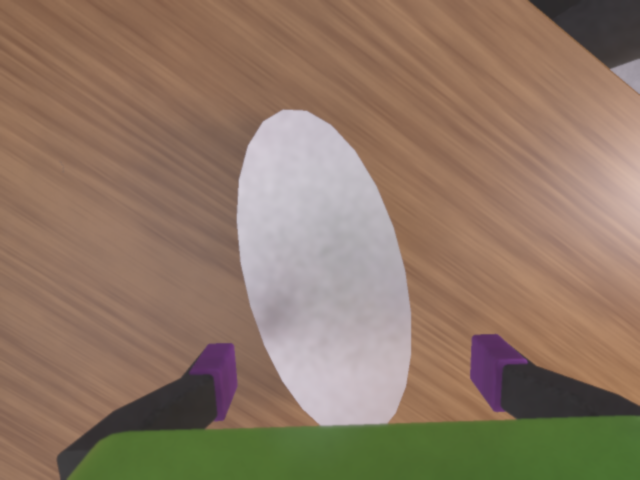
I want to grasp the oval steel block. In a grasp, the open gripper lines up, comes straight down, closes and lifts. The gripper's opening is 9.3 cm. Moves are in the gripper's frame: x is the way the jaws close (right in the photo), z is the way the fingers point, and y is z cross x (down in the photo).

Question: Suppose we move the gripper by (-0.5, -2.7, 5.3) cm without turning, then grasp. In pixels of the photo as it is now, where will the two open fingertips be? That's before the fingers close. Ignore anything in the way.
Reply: (246, 267) and (423, 261)

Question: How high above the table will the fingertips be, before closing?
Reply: 1.6 cm

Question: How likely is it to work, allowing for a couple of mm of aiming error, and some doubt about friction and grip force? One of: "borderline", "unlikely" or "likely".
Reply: borderline

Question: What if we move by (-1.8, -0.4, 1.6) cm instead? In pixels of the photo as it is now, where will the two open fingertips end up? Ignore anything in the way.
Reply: (202, 339) and (413, 331)

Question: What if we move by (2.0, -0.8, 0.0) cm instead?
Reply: (284, 343) and (521, 335)

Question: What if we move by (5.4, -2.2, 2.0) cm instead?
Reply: (365, 292) and (578, 284)

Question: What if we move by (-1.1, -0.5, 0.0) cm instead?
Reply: (207, 354) and (442, 346)

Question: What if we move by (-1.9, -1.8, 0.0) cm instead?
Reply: (183, 324) and (421, 315)

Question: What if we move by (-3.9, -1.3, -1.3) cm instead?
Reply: (117, 353) and (376, 344)

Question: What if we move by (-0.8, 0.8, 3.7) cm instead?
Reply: (238, 342) and (423, 336)
